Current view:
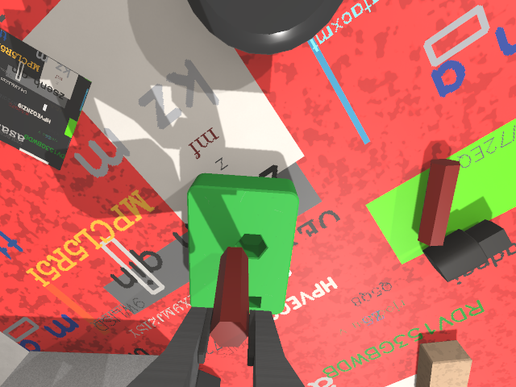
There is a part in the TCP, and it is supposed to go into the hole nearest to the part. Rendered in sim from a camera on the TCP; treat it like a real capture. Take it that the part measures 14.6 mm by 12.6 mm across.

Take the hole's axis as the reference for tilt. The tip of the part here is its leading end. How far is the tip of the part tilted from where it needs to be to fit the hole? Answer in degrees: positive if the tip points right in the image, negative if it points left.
-2°
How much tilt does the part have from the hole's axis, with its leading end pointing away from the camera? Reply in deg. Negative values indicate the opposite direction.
0
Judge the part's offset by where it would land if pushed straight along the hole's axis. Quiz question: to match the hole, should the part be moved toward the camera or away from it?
Toward it
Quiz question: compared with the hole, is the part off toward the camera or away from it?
Away from it
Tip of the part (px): [234, 257]
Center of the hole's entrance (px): [251, 246]
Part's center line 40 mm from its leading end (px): [230, 317]
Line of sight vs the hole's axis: 33 deg
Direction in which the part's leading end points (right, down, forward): [-0.04, -0.38, 0.92]
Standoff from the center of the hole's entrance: 6.1 mm
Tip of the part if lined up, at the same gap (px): [251, 253]
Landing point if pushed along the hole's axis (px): [235, 250]
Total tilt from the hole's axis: 2 deg
